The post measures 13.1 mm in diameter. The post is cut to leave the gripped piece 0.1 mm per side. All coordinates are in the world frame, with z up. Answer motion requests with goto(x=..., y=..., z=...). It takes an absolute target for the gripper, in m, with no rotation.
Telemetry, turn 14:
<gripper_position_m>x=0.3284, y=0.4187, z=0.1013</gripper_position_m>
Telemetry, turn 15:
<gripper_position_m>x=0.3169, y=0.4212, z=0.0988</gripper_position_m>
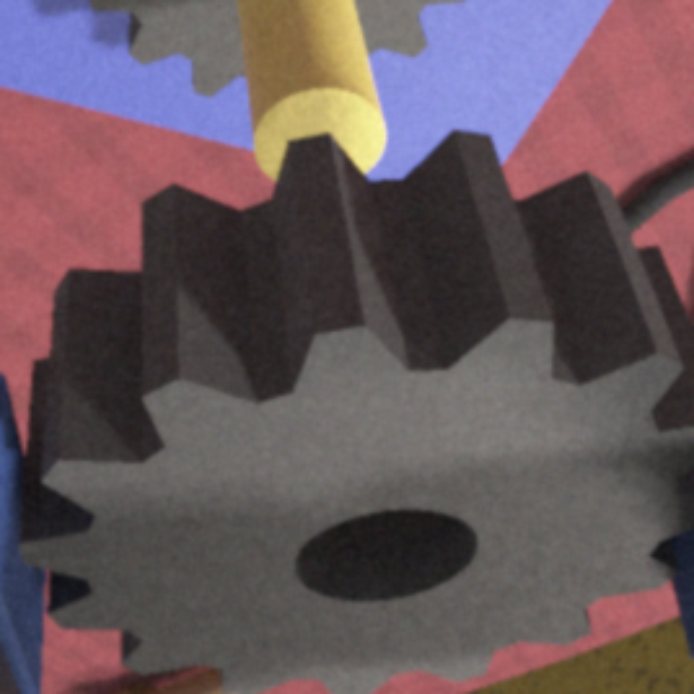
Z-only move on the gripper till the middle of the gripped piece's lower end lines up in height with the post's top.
goto(x=0.3169, y=0.4212, z=0.0691)
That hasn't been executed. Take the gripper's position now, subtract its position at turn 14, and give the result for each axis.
x=-0.0115, y=0.0025, z=-0.0025
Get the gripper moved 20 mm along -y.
goto(x=0.3169, y=0.4012, z=0.0988)
